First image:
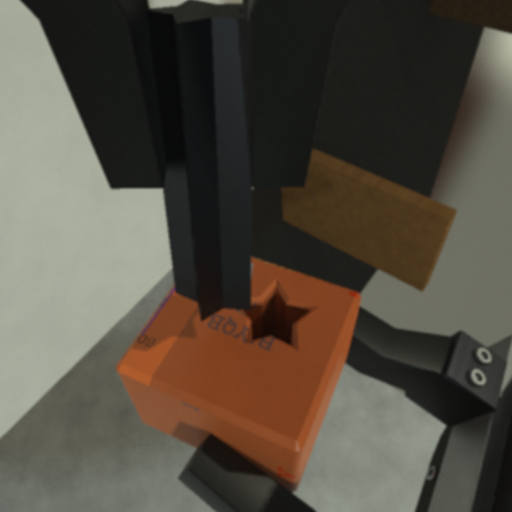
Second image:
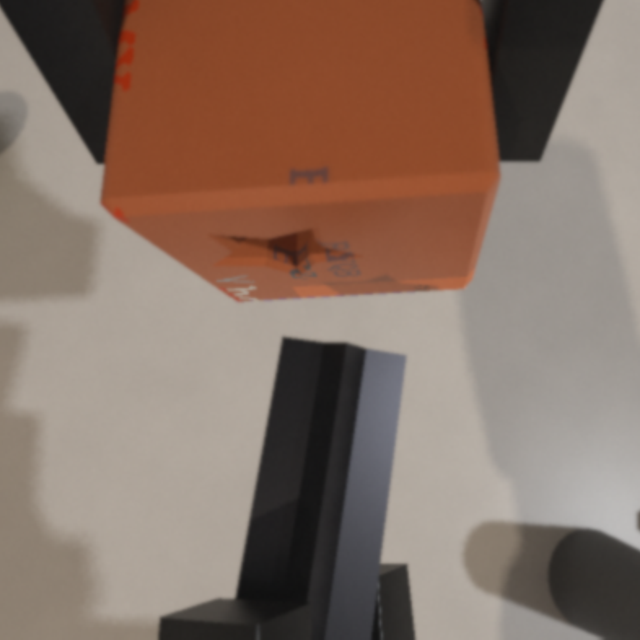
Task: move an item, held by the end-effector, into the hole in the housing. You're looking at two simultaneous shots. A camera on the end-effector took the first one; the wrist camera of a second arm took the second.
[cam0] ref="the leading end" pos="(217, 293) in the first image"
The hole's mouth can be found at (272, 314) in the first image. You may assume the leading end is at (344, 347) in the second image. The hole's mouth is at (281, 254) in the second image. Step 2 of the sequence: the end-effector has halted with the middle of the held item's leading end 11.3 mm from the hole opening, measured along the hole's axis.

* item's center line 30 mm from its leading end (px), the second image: (308, 576)
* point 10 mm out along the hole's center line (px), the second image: (280, 328)
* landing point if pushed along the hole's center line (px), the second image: (342, 271)
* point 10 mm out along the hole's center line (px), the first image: (272, 289)
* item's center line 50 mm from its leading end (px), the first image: (205, 56)
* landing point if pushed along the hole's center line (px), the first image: (221, 321)
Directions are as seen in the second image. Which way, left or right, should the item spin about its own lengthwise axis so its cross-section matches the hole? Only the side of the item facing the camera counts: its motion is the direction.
right
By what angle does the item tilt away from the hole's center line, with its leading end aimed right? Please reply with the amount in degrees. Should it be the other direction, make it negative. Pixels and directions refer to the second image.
10
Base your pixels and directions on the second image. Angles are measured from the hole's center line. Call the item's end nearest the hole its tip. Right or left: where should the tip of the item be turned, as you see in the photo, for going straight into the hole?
left
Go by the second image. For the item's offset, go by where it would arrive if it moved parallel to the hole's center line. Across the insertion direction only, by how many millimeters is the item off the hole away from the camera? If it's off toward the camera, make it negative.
+9.0 mm
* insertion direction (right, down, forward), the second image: [-0.04, -0.95, 0.31]
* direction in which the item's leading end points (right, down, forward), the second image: [0.14, -0.96, 0.24]
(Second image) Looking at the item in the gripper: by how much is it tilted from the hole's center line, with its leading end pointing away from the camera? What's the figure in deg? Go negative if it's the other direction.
-5
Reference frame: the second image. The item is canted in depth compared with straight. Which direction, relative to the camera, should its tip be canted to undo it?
Away from the camera
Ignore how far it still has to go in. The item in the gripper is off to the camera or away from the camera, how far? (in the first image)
To the camera, 1.0 mm.
